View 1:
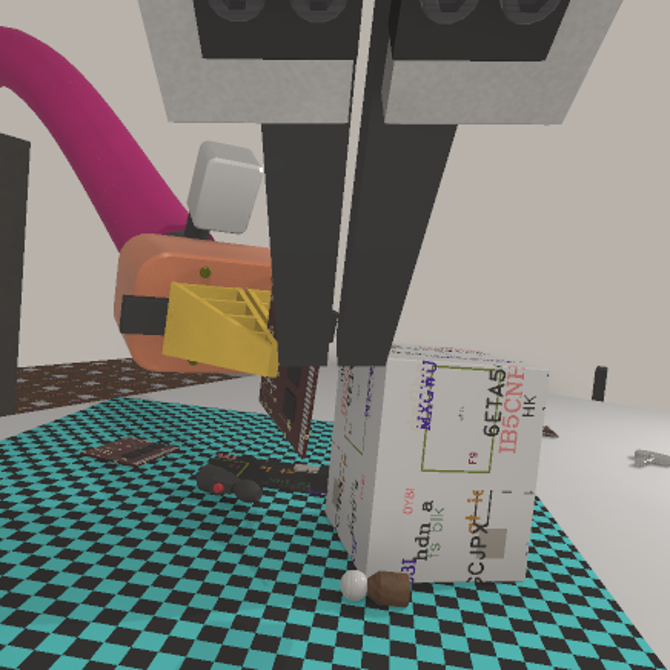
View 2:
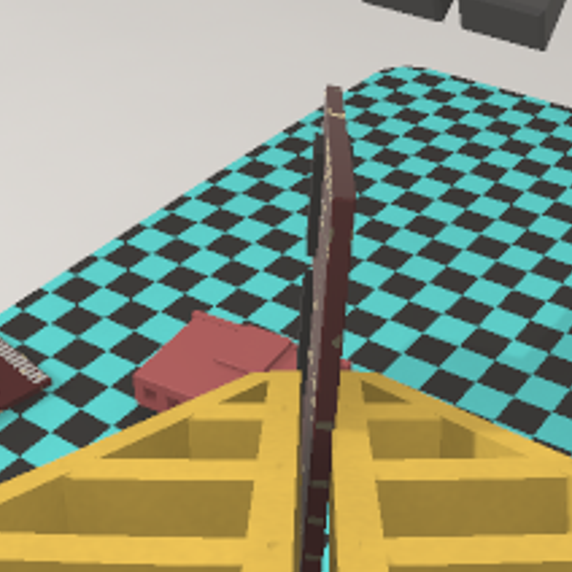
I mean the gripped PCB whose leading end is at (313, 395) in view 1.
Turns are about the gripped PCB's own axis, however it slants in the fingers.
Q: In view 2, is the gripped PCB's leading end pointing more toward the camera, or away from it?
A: Away
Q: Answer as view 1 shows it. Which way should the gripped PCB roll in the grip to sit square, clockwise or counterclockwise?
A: Clockwise
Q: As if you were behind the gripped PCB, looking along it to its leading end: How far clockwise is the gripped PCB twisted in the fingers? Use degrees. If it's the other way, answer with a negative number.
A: 4
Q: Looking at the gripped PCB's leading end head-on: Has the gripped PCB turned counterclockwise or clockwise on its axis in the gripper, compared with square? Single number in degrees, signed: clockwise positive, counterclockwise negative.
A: -4
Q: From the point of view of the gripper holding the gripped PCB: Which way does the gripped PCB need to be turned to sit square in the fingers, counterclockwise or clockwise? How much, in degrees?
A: 4° counterclockwise
